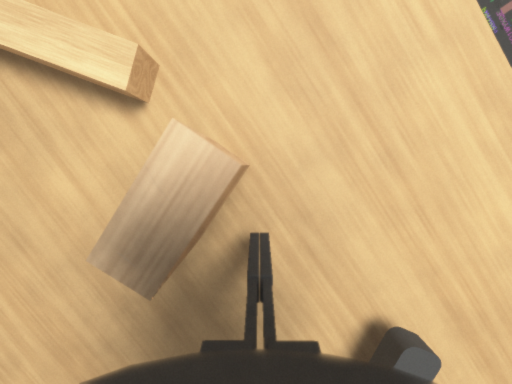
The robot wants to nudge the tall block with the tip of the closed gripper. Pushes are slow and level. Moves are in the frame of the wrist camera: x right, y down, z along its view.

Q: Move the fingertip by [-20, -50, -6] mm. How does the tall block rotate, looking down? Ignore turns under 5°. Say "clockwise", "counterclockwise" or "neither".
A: counterclockwise

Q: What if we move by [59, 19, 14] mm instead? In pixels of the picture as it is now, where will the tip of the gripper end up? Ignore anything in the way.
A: [355, 268]

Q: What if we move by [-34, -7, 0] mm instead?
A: [198, 230]

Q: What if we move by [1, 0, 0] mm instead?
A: [262, 243]

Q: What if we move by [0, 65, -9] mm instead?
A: [259, 375]

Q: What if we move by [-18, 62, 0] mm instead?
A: [227, 355]
